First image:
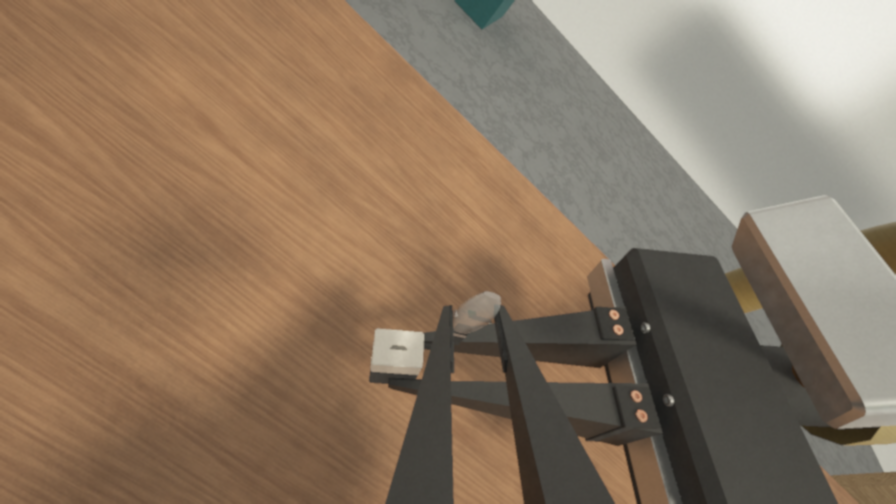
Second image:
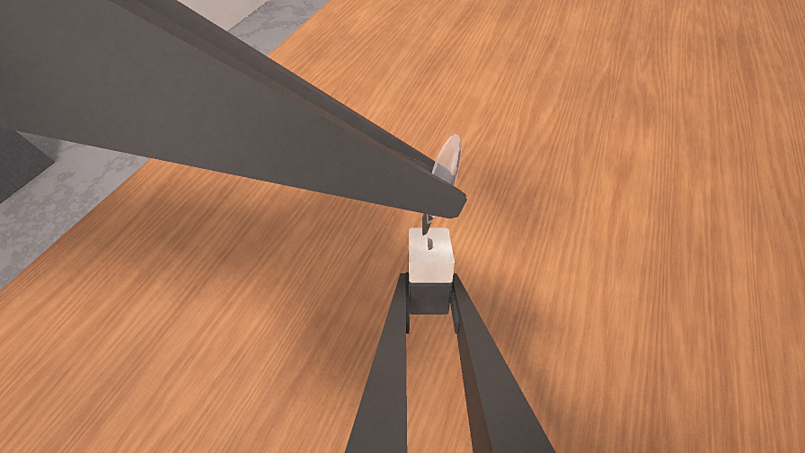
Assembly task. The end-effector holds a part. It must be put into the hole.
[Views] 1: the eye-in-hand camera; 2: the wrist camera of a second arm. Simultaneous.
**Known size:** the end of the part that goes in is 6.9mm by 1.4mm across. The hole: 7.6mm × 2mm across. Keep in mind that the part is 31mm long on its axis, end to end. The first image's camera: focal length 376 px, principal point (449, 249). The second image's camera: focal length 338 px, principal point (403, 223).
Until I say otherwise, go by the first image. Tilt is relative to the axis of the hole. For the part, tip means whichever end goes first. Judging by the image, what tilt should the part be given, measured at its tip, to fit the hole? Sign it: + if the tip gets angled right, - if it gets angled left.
11°

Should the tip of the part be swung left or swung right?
It should be swung right.

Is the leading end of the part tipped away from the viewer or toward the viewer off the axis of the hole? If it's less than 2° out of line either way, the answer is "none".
toward
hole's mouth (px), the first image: (398, 347)
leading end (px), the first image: (449, 342)
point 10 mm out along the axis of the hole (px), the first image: (401, 338)
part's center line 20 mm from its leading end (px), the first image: (475, 313)
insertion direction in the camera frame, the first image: [-0.21, 0.57, 0.80]
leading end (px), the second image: (424, 227)
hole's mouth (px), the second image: (430, 243)
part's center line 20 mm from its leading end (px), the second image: (442, 178)
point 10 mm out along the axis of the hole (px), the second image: (431, 221)
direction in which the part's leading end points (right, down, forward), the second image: [-0.19, 0.63, 0.76]
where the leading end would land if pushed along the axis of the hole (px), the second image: (422, 277)
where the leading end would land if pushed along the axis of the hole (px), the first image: (439, 359)

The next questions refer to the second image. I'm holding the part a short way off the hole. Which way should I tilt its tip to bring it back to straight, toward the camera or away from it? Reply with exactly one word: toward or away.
toward

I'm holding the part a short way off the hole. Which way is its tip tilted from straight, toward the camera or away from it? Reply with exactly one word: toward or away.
away
